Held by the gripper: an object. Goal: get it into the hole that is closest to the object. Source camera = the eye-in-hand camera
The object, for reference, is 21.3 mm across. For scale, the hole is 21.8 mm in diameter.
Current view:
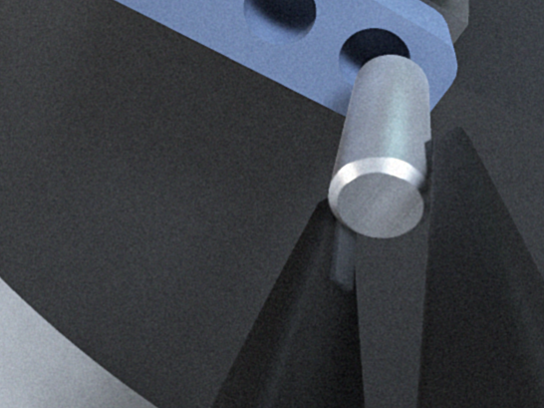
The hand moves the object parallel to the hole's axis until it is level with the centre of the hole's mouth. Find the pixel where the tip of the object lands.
(391, 70)
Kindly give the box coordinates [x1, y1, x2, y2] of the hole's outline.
[338, 28, 410, 92]
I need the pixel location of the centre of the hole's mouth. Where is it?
(374, 61)
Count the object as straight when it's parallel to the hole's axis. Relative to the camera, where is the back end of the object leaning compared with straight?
Toward the camera
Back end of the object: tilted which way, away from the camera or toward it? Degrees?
Toward the camera, 2°
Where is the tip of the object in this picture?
(391, 86)
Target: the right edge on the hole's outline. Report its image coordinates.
(410, 62)
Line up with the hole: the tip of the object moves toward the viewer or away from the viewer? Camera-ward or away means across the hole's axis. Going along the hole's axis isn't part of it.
toward
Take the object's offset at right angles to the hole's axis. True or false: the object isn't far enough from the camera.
False
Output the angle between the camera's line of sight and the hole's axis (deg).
26
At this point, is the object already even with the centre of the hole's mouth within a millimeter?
no
